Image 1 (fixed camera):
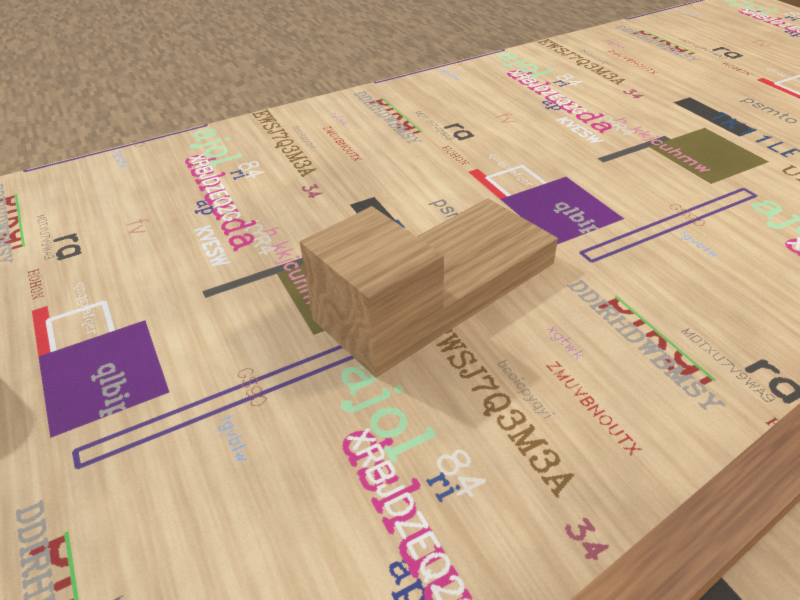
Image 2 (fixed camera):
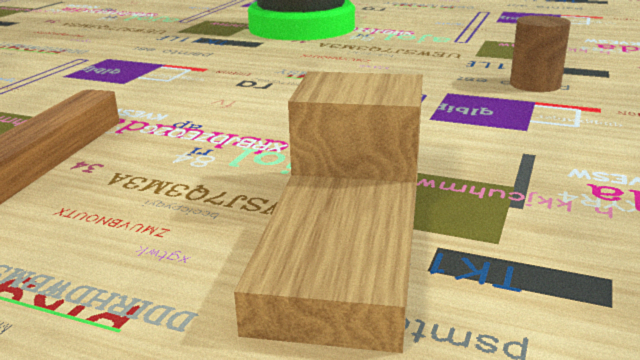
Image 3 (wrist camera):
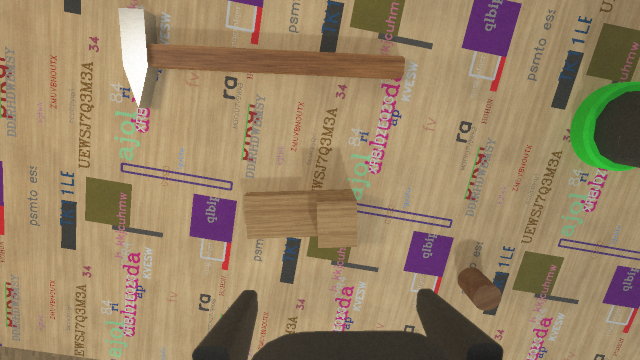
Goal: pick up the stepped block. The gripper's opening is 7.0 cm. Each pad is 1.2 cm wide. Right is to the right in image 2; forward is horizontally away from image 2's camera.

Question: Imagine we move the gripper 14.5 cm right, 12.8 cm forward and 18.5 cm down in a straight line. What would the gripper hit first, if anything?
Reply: The cylinder
